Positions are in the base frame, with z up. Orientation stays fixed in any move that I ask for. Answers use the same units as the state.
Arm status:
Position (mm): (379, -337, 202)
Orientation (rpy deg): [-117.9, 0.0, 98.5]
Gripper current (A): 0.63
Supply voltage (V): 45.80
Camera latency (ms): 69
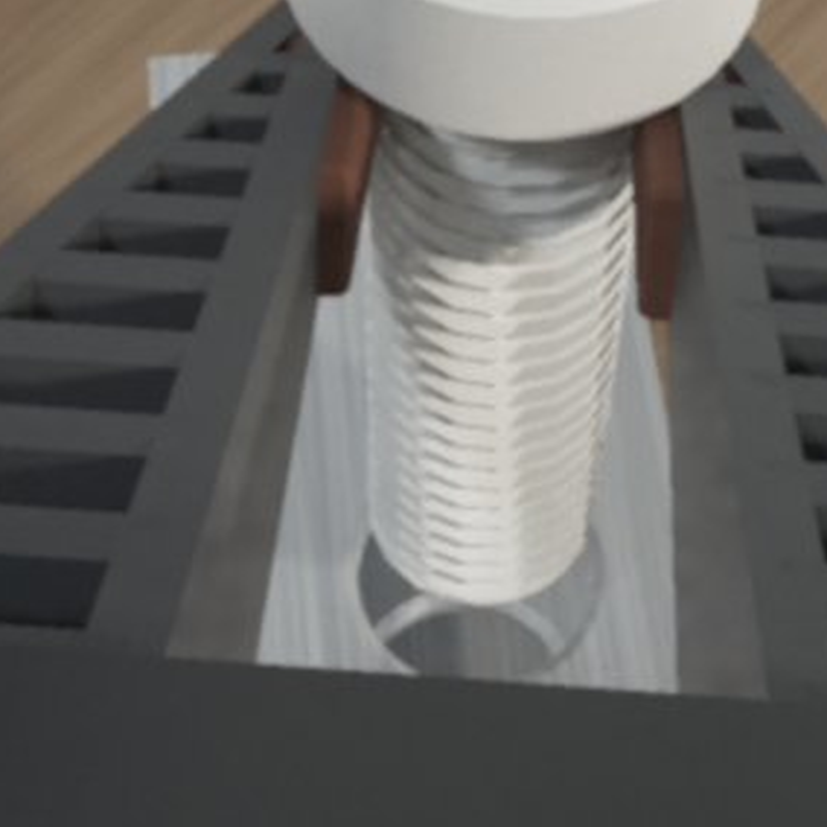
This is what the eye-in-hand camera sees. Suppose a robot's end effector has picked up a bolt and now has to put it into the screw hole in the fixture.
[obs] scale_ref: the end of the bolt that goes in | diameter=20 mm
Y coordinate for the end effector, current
-337 mm

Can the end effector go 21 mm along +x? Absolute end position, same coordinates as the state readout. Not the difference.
(400, -337, 202)
